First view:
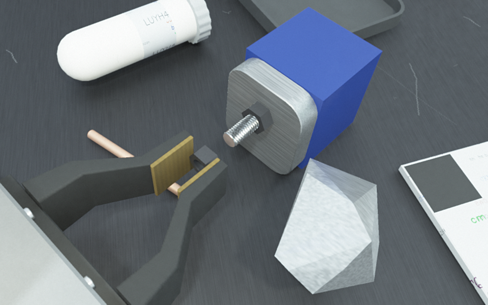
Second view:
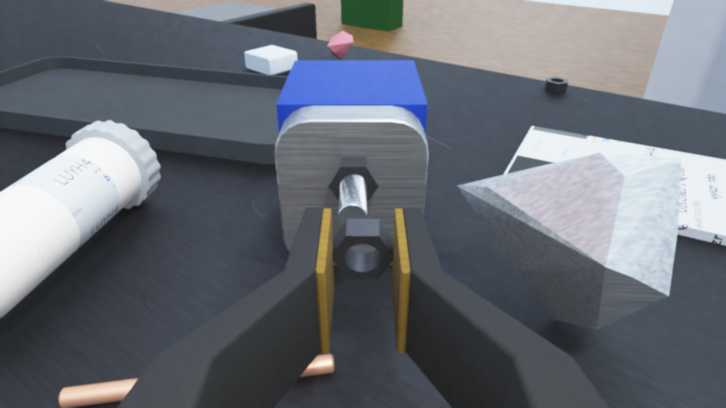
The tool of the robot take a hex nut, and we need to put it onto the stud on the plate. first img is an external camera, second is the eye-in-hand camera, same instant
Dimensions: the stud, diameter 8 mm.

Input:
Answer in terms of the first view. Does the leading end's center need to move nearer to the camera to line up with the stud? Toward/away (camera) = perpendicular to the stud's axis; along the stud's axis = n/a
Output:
No
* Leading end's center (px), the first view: [211, 158]
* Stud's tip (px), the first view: [228, 140]
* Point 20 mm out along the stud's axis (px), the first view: [196, 165]
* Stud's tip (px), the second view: [352, 216]
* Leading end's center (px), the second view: [363, 239]
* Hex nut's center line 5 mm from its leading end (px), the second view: [362, 253]
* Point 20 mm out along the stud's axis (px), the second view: [350, 263]
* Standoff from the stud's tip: 14 mm
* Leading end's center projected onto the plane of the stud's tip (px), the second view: [363, 209]
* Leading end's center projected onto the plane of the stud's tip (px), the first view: [233, 140]
